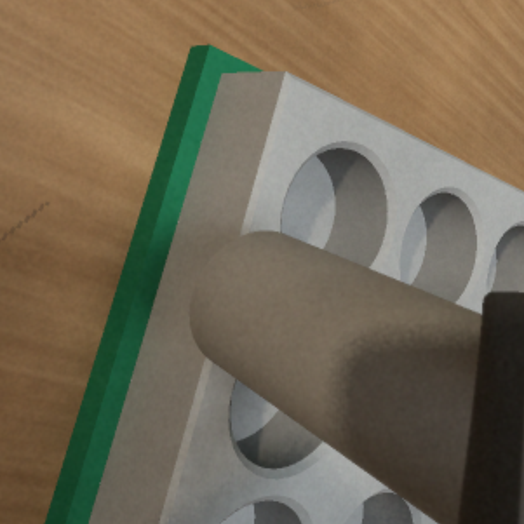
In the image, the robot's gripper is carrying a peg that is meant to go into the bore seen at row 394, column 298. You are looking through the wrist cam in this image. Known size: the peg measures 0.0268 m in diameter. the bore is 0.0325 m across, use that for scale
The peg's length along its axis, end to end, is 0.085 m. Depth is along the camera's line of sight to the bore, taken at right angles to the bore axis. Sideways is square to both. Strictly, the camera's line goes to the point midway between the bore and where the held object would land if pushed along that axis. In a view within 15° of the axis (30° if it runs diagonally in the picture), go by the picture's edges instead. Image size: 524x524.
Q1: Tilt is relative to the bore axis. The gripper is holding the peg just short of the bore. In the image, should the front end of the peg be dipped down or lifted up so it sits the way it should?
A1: down
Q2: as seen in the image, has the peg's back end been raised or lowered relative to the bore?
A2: it's been lowered.
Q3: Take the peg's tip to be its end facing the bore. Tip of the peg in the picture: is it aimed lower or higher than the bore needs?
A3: higher
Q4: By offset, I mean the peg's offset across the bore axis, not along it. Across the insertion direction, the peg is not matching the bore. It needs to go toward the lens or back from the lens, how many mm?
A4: Back from the lens, 28 mm.
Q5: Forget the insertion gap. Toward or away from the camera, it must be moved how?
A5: Away from the camera
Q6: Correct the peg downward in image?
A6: Yes
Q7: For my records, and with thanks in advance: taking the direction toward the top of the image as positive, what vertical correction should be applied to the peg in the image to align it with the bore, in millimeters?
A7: -15 mm
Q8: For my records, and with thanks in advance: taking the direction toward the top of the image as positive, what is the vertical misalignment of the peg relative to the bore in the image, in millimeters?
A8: +15 mm
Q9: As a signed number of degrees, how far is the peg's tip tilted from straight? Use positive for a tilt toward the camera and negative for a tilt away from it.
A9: -3°
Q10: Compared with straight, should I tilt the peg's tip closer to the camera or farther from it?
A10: Closer to the camera.
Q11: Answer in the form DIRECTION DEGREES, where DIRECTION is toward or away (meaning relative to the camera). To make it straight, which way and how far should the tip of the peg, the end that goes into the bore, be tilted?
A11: toward 3
